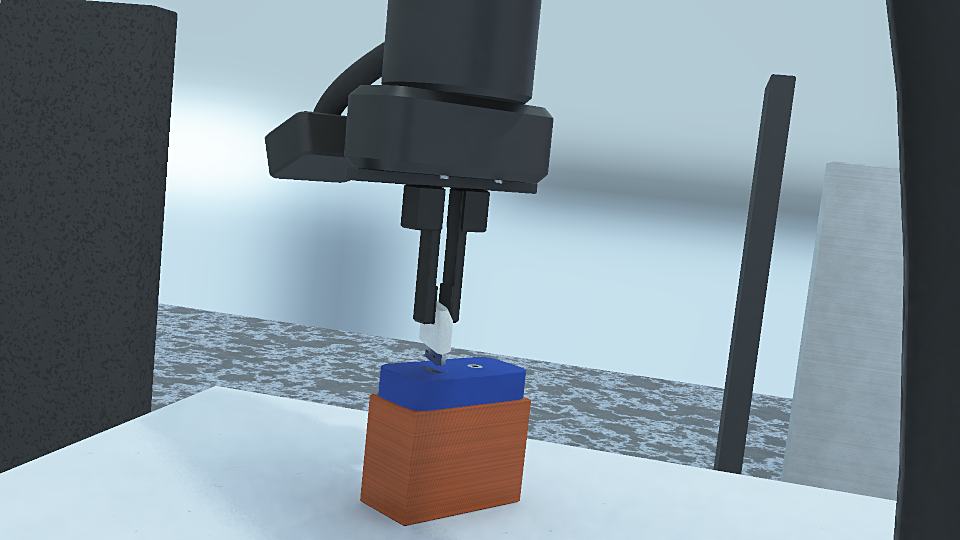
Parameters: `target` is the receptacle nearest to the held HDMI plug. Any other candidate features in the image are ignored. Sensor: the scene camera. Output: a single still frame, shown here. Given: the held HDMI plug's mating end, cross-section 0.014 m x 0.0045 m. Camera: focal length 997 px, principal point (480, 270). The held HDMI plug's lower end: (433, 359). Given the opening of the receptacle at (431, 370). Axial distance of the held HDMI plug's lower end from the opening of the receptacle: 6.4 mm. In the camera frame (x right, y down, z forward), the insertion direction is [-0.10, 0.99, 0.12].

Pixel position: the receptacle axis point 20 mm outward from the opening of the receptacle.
(435, 332)
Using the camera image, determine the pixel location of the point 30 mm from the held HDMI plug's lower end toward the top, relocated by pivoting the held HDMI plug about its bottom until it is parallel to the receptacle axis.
(439, 302)
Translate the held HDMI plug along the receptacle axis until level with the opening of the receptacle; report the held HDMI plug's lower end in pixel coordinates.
(432, 371)
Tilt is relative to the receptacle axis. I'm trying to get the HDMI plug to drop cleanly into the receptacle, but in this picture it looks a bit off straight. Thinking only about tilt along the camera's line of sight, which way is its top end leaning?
Toward the camera
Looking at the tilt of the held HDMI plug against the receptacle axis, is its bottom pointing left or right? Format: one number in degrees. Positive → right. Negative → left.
1
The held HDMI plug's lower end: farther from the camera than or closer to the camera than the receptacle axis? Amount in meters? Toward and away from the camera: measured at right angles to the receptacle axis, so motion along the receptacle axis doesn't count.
Unclear from this view: probably between 0.0110 m closer and 0.0010 m closer. I'd look again from closer, or from another side.
